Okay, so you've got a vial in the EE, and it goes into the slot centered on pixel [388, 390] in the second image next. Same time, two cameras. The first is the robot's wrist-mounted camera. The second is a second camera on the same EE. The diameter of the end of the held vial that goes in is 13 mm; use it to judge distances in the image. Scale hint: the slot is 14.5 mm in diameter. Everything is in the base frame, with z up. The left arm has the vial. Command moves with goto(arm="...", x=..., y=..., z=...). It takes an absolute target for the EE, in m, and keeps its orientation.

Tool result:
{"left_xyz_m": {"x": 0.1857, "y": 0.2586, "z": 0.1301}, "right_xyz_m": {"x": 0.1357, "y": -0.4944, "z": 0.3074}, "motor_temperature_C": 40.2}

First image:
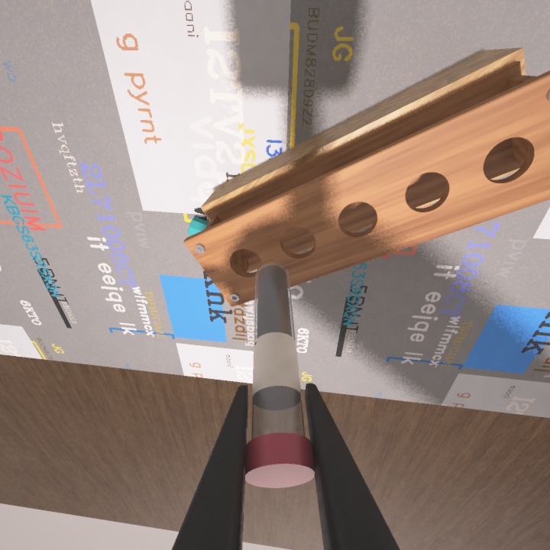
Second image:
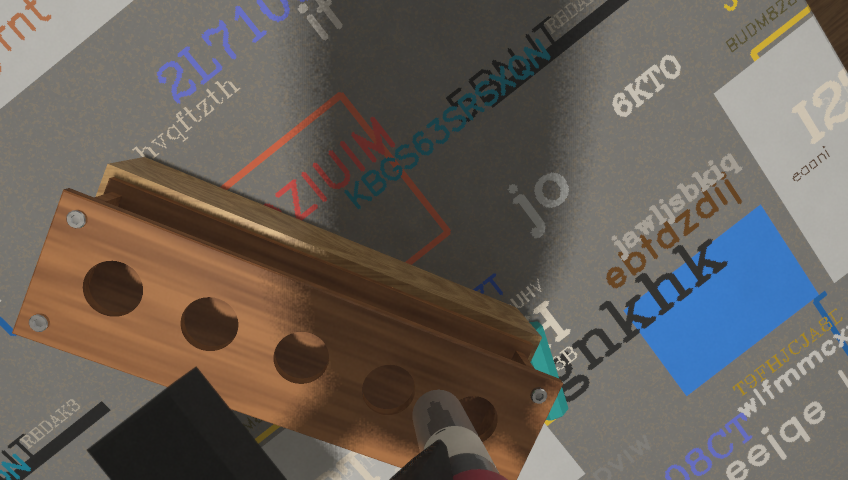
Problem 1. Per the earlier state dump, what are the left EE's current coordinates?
{"x": 0.1857, "y": 0.2586, "z": 0.1301}
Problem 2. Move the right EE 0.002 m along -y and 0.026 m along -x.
goto(arm="right", x=0.1097, y=-0.4964, z=0.3074)
